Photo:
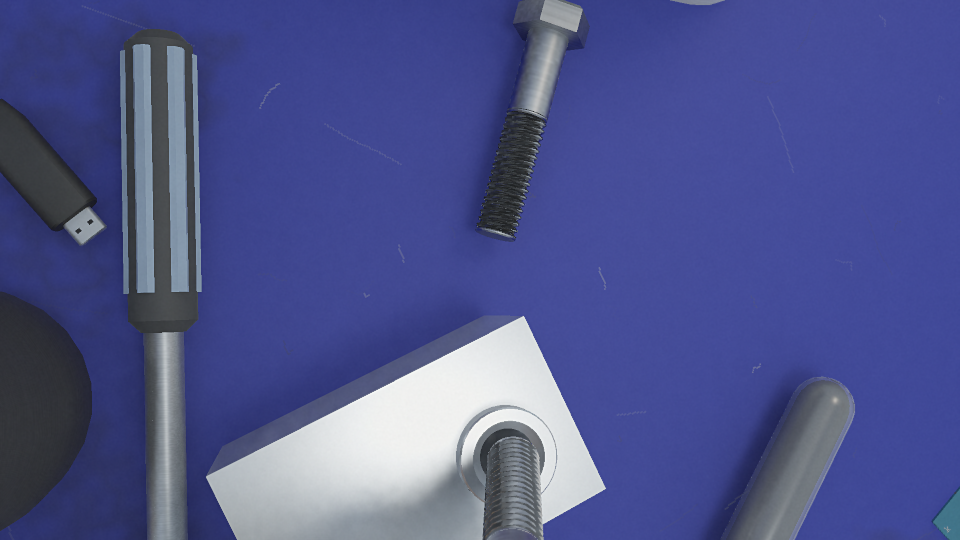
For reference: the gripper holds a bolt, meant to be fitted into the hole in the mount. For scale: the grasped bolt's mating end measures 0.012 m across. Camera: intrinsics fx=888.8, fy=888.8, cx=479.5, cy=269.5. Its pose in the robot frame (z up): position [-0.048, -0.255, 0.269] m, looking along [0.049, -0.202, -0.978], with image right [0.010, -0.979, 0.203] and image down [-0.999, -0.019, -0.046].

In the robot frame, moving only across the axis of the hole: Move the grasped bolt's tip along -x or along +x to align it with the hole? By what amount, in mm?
-x, 0.3 mm
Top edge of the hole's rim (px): [509, 429]

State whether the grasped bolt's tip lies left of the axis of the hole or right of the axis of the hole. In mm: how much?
Right, 0.1 mm

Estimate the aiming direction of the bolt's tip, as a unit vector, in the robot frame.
[0.36, -0.22, -0.91]

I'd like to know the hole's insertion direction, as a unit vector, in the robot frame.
[0.00, 0.00, -1.00]
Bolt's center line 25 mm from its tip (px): [512, 523]

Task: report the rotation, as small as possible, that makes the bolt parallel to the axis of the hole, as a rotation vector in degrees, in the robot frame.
[13, 21, 0]
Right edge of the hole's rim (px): [536, 457]

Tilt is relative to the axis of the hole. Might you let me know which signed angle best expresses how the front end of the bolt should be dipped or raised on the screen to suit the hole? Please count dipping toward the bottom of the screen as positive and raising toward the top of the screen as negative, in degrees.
+20.8°

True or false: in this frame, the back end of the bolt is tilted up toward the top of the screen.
False
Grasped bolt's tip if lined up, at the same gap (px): [512, 460]

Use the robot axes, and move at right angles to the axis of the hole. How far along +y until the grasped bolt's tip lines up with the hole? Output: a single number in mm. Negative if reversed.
0.1
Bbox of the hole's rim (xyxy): [481, 429, 536, 486]
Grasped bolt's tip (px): [513, 458]
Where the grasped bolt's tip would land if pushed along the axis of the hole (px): [509, 456]
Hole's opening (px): [509, 457]
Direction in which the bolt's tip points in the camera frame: [0.04, -0.31, 0.95]
